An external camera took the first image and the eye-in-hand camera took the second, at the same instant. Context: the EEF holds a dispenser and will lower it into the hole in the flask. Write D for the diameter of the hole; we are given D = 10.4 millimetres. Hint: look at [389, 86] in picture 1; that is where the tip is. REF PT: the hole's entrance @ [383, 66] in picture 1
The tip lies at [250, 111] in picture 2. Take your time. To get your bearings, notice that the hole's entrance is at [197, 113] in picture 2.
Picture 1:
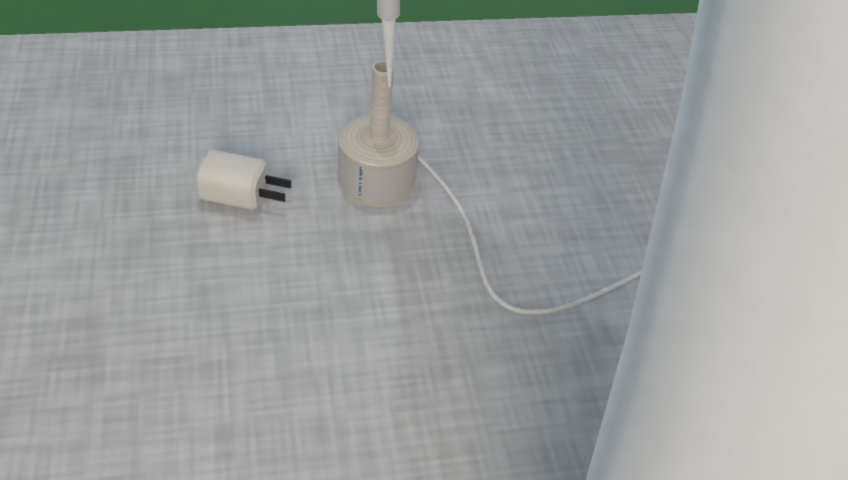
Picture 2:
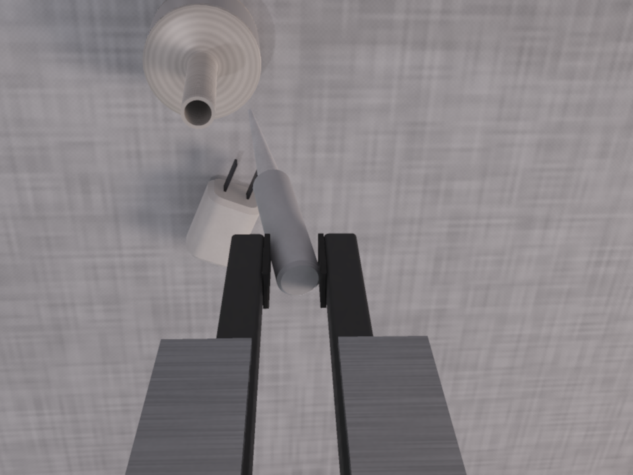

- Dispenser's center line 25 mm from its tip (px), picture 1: [389, 54]
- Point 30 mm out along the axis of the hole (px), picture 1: [385, 23]
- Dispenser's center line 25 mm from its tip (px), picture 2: [259, 142]
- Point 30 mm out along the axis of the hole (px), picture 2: [194, 146]
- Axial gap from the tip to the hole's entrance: 0.000 m
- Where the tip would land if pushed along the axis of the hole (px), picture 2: [250, 110]
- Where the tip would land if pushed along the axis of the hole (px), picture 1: [389, 86]
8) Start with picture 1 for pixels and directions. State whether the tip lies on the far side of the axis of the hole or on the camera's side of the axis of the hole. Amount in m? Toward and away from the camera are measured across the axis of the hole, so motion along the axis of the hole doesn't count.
0.019 m to the camera's side
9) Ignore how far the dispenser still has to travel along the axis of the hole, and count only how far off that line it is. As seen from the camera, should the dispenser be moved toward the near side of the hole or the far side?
far
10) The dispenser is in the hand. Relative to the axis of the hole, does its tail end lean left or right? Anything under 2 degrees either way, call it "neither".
Left
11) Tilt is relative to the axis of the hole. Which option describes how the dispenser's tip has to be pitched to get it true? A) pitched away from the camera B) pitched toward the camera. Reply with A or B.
B
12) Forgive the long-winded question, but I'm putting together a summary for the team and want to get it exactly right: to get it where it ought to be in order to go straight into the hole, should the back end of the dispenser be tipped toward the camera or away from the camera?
Away
